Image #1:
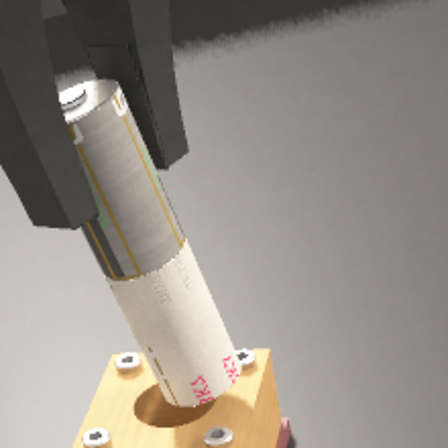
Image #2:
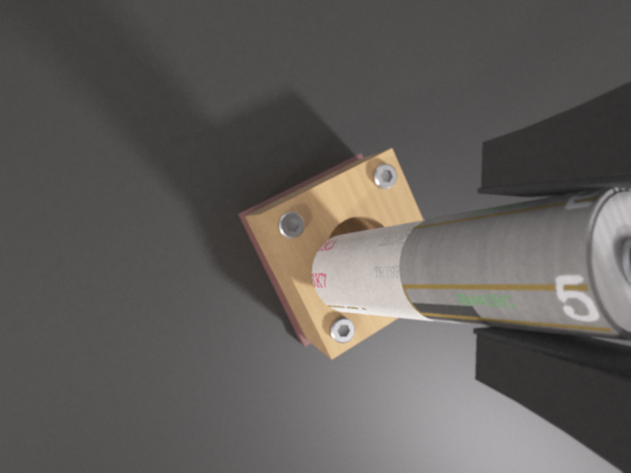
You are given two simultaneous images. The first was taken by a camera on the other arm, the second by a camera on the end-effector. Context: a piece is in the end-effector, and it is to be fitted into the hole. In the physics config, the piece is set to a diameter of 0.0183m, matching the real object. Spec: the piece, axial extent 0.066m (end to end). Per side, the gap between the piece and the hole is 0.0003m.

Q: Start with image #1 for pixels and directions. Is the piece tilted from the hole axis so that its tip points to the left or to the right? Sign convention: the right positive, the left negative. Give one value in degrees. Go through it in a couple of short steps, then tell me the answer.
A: Tip at (203, 381)
50 mm back along its center line: (107, 176)
If it were straight, that would be at (156, 165)
The difference has a component of 50.2 px to the left
At about 5.18 px/mm, that's 50.2 / 5.18 = 9.7 mm
Its tail end leans asin(9.7 / 50) = 11° that way, so its tip points to the right
Answer: 11
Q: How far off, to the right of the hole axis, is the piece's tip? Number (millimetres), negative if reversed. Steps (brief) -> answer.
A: Tip at (203, 381), hole at (174, 402)
Gap along the axis ≈ 4.5 mm
Pushed straight in, it lands at (206, 398)
Its miss has a component of 32.3 px to the right
Scale that way ≈ 4.46 px/mm
Offset = 32.3 / 4.46 = 7.2 mm
Answer: 7.2
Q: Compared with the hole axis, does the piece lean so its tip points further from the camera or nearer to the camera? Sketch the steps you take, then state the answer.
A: If it were straight, the piece would be seen about 57° from end-on
It's seen about 60° from end-on
Its tail end leans 60 - 57 = 3° further from the camera, so its tip points nearer to the camera
Answer: nearer
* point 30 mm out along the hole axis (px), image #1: (146, 283)
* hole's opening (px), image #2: (360, 253)
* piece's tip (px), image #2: (345, 273)
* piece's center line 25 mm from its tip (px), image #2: (412, 270)
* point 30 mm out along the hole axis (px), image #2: (424, 262)
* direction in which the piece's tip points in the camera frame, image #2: [-0.46, 0.09, 0.88]
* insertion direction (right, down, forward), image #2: [-0.31, -0.02, 0.95]
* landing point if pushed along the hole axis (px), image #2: (338, 271)
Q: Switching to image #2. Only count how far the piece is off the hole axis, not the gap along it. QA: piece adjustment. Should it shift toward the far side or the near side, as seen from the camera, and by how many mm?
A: Far side, 4.9 mm
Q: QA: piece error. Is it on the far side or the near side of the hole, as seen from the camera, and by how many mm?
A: Near side, 4.9 mm
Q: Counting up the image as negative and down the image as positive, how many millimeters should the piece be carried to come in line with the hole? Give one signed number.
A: -5.5 mm
